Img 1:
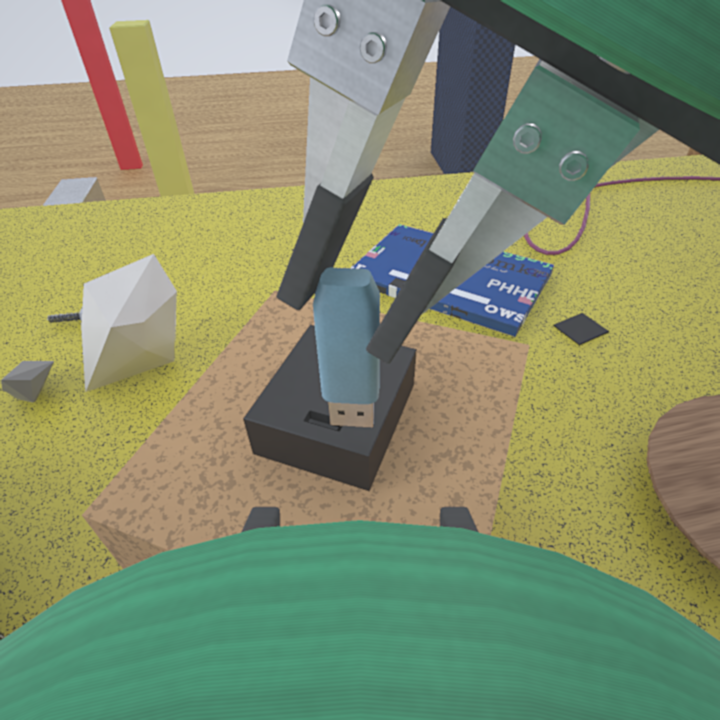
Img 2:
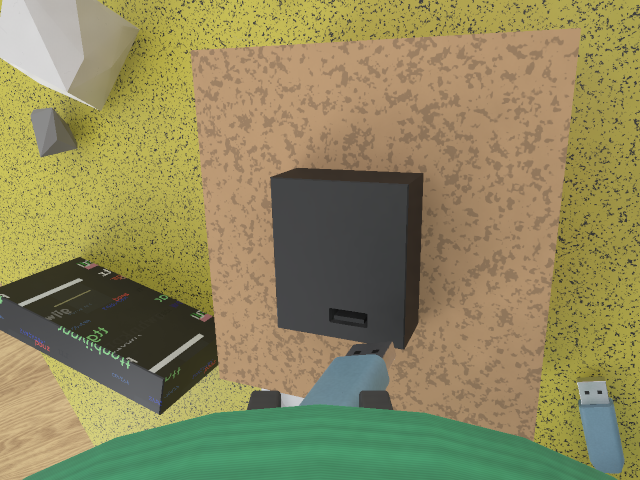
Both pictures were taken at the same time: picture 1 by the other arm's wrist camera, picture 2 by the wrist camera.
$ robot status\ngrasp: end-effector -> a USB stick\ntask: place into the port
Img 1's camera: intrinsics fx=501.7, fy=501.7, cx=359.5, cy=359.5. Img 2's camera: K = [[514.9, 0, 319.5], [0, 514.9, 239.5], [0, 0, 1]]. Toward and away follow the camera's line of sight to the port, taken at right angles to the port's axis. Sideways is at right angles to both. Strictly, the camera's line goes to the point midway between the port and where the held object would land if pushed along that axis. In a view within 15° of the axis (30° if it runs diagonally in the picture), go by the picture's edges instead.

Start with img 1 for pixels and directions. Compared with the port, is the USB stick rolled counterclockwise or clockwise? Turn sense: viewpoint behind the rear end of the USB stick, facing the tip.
Counterclockwise
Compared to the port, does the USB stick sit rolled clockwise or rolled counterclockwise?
Counterclockwise
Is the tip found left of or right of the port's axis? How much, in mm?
8.3 mm right
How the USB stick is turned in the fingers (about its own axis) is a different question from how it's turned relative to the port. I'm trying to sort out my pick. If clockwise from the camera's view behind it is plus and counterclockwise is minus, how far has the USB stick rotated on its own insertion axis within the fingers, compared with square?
-17°
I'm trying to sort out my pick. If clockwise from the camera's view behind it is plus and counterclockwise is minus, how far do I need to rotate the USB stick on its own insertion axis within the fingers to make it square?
17°
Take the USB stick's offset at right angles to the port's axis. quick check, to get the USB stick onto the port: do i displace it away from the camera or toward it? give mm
away from the camera, 8.5 mm
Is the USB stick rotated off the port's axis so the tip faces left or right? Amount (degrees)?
0°
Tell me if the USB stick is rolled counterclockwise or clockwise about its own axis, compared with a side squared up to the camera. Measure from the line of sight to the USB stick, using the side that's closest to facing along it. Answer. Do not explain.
Clockwise
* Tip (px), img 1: (352,420)
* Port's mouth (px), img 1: (324,420)
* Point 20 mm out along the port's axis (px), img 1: (319,374)
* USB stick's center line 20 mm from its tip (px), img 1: (350,369)
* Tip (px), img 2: (374,349)
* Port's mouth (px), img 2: (348,317)
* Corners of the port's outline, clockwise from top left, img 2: (328,307), (367,313), (367,328), (329,322)
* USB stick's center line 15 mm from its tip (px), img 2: (357,376)
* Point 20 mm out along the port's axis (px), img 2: (322,348)
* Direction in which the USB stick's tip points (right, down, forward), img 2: [0.39, -0.27, 0.88]
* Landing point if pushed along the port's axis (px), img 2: (383,335)
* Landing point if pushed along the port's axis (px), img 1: (353,440)
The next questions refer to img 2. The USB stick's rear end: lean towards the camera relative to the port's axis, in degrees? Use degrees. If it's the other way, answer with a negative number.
0
